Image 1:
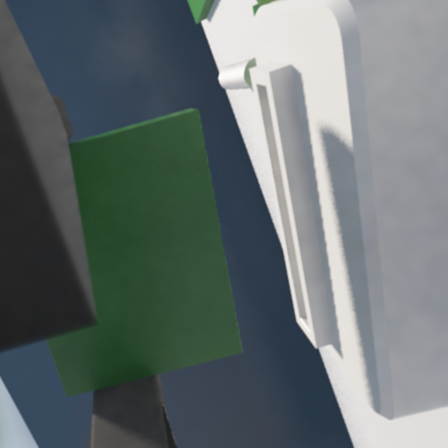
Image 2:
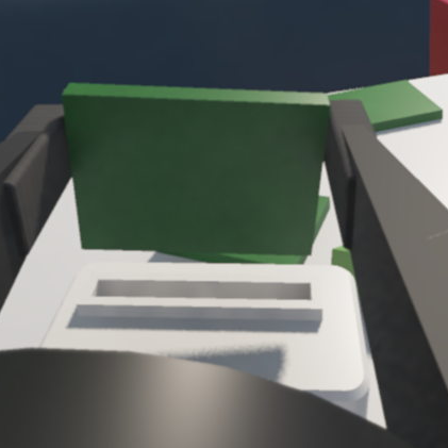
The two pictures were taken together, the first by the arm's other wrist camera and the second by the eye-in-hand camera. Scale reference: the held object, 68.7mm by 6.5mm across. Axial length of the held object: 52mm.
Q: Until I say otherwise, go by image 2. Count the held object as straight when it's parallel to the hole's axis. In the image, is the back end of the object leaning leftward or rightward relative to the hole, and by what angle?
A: Rightward, 3.1°
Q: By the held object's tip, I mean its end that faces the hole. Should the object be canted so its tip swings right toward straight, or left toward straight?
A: Right
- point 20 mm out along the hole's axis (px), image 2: (198,238)
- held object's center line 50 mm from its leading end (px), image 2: (198,102)
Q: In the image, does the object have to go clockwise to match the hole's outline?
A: Yes.
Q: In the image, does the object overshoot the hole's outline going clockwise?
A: No.
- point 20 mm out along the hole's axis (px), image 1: (210,241)
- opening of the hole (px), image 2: (201,289)
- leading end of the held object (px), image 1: (219,239)
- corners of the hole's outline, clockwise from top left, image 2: (97,279), (310,283), (311,299), (90,295)
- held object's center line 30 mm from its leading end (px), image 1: (110,268)
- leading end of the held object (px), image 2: (198,245)
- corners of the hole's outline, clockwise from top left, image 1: (256,84), (266,86), (309,331), (299,318)
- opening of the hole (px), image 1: (285,219)
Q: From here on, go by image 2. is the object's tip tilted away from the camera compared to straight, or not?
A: yes
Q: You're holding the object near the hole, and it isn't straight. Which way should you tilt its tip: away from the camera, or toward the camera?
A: toward
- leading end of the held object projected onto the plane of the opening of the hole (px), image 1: (285,219)
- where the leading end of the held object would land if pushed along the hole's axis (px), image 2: (201,290)
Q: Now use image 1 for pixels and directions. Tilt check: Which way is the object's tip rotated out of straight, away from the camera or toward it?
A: The tip is rotated 5.1° away from the camera.
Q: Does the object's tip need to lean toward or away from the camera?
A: It needs to lean toward the camera.
